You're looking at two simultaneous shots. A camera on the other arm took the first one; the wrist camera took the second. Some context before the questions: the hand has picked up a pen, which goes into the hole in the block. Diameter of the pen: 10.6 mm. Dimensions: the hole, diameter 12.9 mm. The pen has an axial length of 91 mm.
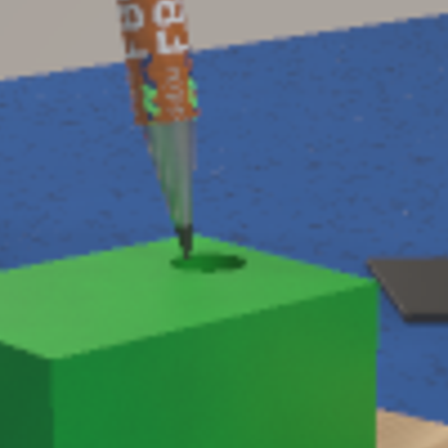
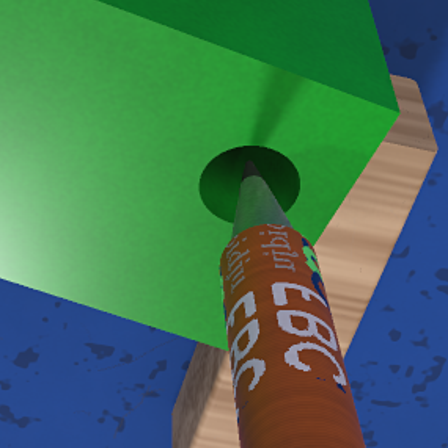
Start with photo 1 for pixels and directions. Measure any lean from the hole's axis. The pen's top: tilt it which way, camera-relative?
Toward the camera.
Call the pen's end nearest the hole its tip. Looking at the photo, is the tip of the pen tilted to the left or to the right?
To the right.
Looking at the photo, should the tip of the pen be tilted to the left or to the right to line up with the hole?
To the left.
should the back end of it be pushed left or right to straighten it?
right
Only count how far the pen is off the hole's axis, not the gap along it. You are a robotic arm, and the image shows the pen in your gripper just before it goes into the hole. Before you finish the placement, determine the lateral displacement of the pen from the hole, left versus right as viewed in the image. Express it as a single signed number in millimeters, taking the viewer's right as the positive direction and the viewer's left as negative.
-3.4 mm
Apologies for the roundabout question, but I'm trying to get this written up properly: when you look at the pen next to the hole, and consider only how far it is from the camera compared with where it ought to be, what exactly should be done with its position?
Move it closer to the camera
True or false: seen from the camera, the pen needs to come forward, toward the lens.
True
